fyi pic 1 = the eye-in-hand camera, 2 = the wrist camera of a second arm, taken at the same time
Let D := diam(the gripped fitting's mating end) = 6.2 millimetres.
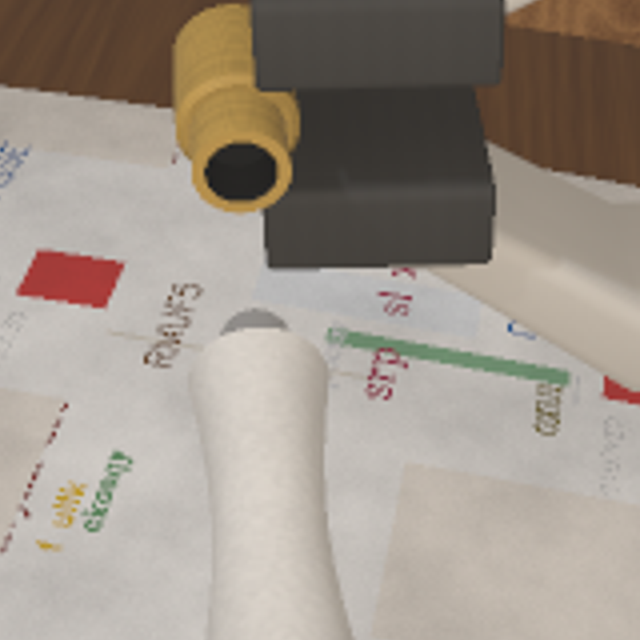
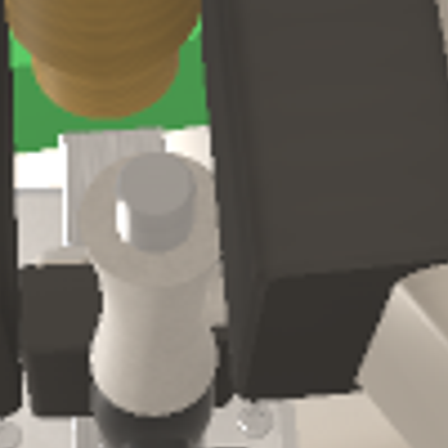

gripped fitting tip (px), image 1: (254, 332)
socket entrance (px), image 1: (241, 172)
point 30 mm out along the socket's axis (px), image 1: (258, 377)
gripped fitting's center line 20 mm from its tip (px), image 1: (267, 495)
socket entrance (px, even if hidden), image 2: (105, 54)
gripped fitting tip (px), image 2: (155, 183)
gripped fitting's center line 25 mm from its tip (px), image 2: (154, 302)
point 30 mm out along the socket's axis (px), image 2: (113, 236)
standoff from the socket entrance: 20.3 mm
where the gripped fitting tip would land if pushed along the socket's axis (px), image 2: (156, 51)
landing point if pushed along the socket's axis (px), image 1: (243, 200)
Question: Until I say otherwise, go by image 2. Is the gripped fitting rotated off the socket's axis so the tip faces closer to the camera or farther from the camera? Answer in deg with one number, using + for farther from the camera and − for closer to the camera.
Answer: 0
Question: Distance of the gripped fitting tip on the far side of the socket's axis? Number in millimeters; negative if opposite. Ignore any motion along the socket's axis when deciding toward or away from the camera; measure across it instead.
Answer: 0.1
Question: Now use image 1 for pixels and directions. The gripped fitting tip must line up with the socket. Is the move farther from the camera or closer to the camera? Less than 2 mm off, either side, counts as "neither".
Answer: closer
